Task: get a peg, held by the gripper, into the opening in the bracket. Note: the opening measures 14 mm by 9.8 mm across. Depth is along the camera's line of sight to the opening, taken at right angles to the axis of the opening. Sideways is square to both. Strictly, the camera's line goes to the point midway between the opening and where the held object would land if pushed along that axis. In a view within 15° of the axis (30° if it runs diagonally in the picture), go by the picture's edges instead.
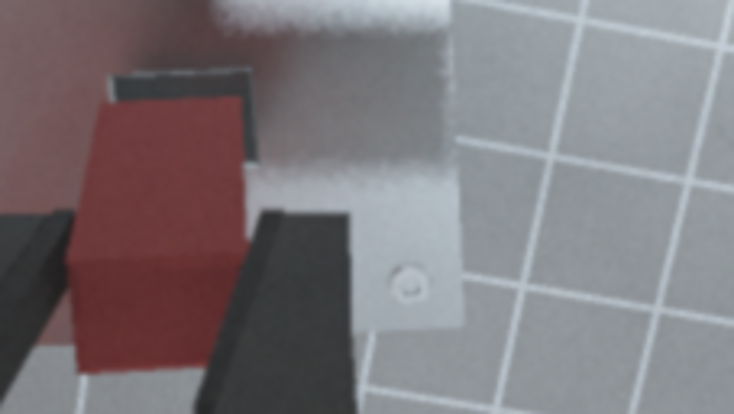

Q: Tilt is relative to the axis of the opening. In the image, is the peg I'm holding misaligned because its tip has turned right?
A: No

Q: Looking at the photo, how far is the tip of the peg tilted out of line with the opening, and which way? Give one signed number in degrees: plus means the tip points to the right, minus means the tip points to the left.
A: -5.5°

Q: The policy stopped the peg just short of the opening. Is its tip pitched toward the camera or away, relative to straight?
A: Its tip is pitched away from the camera.

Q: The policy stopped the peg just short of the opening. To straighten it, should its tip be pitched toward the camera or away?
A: Its tip should be pitched toward the camera.

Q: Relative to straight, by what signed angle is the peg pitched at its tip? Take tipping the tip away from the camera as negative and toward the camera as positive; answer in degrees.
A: -2.8°
